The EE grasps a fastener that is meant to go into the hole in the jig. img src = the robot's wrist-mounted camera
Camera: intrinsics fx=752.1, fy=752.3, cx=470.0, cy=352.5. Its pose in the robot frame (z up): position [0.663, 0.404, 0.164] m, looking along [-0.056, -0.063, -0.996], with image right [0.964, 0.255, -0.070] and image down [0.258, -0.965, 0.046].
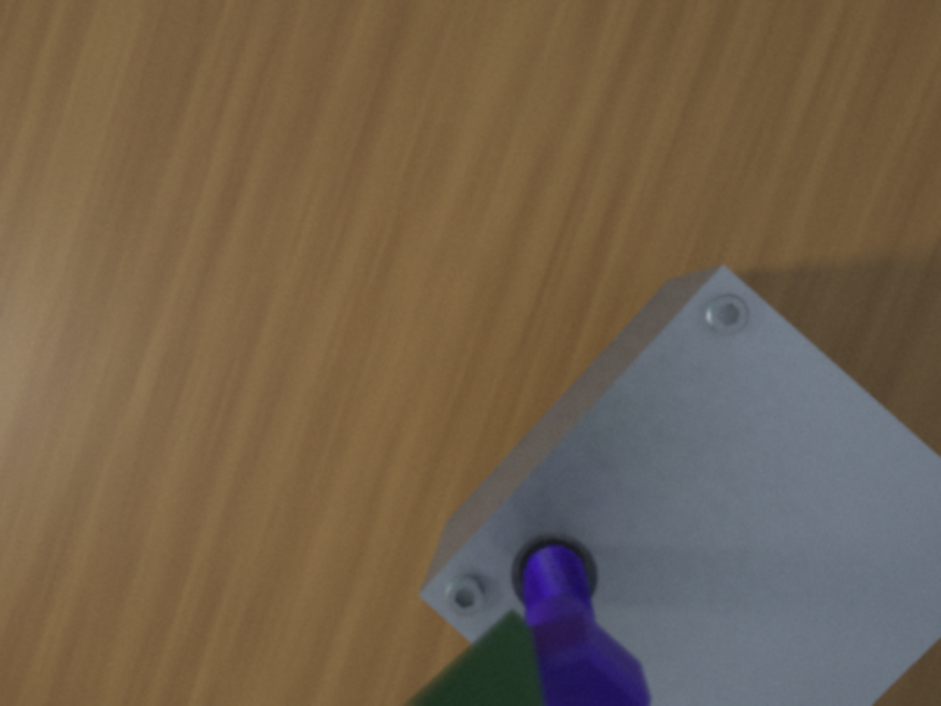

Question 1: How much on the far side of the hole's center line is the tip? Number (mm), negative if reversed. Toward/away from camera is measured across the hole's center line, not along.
-0.4
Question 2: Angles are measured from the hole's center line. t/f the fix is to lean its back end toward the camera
true
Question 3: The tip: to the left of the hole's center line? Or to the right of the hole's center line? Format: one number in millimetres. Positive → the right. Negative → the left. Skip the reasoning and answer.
+0.1
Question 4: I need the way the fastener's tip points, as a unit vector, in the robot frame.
[-0.02, 0.05, -1.00]
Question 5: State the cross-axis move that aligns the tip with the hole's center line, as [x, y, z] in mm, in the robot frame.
[0.0, -0.4, 0.0]
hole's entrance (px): (554, 575)
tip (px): (554, 574)
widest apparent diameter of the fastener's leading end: 60 px
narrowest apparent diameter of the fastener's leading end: 57 px
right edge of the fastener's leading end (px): (584, 571)
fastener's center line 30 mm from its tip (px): (565, 673)
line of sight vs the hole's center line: 19°
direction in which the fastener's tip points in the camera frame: [0.07, -0.10, 0.99]
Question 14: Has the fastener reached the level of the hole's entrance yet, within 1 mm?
yes
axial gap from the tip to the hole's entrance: 0.4 mm
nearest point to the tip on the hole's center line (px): (554, 576)
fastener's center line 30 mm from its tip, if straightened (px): (565, 659)
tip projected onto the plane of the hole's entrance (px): (554, 573)
